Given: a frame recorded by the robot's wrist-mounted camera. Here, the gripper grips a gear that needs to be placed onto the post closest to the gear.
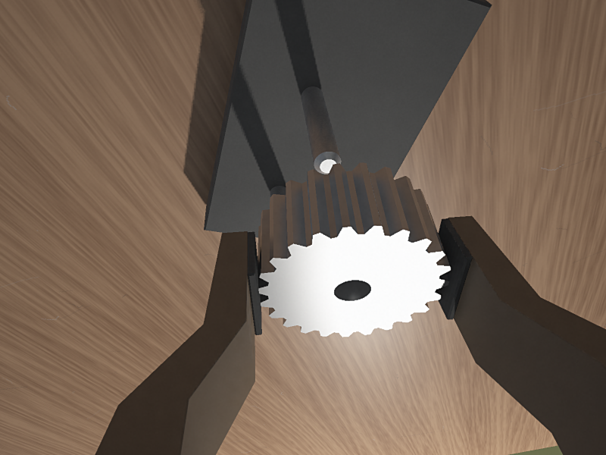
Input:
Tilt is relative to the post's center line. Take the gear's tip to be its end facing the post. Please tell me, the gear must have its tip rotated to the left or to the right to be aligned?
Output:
To the left.
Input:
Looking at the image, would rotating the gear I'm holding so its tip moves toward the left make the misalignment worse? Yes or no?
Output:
No
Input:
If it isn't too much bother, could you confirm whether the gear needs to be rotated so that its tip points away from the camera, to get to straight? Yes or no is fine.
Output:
Yes
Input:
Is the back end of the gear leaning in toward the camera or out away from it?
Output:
away
